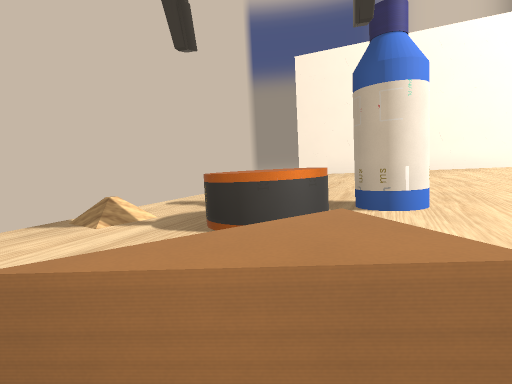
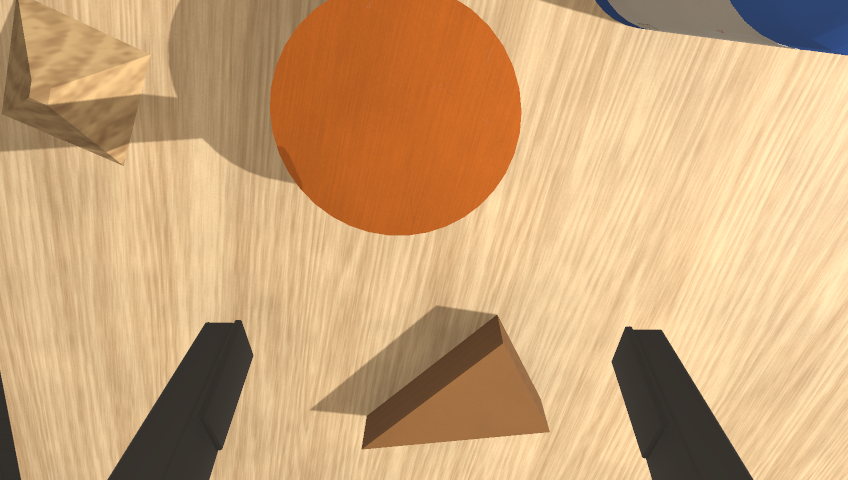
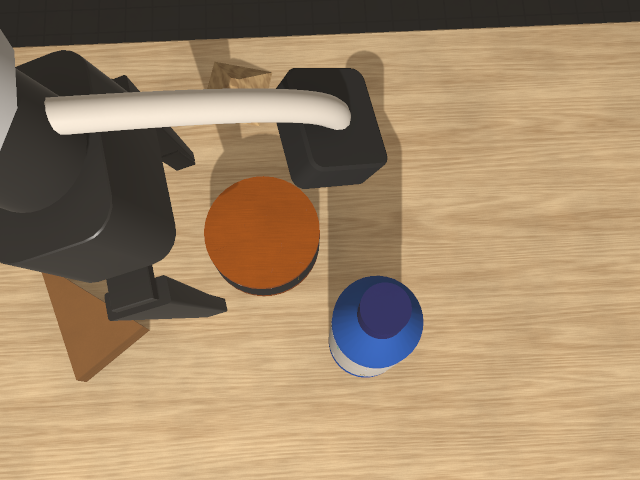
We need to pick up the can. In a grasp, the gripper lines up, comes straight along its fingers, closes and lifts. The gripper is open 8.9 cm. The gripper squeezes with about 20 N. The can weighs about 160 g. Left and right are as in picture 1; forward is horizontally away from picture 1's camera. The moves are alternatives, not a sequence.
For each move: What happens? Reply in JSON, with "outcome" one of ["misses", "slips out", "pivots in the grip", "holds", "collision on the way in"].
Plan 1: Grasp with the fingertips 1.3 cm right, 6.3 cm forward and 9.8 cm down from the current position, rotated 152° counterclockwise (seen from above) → {"outcome": "collision on the way in"}
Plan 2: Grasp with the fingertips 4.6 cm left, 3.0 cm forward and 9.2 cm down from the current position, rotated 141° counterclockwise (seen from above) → {"outcome": "collision on the way in"}
